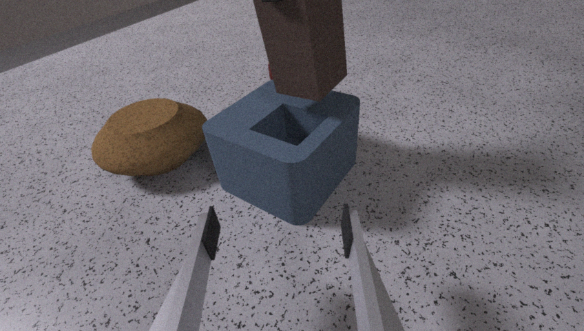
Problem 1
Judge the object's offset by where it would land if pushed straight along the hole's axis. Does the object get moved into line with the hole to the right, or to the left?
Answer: left
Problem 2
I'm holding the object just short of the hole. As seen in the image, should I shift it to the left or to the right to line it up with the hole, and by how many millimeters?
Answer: To the left, 16 mm
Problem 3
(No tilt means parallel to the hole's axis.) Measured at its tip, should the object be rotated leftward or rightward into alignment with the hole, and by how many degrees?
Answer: Leftward, 7°
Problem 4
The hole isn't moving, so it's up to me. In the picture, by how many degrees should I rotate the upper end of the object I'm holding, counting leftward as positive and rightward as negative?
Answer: -7°
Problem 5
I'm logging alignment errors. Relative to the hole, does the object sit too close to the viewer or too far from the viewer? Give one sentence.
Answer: It sits too far from the viewer.
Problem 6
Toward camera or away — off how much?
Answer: 20 mm away from the camera.
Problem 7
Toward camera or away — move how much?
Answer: 20 mm toward the camera.
